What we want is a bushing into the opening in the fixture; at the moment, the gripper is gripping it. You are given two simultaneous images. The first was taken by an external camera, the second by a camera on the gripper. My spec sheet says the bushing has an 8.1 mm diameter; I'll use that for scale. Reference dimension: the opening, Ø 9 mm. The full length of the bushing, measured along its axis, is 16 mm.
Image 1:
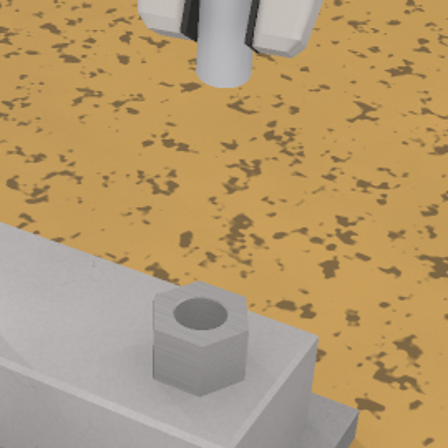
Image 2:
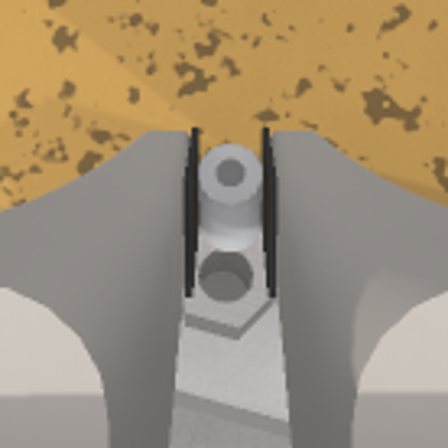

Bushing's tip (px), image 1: (223, 71)
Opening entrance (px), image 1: (200, 312)
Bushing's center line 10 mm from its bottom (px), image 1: (228, 11)
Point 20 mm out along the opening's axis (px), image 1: (205, 213)
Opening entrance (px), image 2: (225, 274)
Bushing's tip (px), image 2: (230, 223)
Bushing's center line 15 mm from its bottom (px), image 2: (230, 175)
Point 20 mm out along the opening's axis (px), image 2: (230, 244)
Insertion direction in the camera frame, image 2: [-0.04, 0.30, 0.95]
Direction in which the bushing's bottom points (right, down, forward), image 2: [0.00, 0.43, 0.90]
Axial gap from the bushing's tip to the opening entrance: 42.9 mm
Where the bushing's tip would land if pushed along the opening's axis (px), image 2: (219, 293)
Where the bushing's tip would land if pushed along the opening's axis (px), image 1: (210, 302)

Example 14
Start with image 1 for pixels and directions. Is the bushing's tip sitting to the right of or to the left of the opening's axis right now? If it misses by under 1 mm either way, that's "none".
Right

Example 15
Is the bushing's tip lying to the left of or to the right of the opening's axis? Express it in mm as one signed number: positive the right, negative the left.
1.6

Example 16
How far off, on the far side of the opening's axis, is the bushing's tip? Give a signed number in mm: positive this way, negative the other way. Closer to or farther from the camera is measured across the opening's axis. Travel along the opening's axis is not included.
2.9

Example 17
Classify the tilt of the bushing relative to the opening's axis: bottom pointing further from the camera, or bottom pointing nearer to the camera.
Further
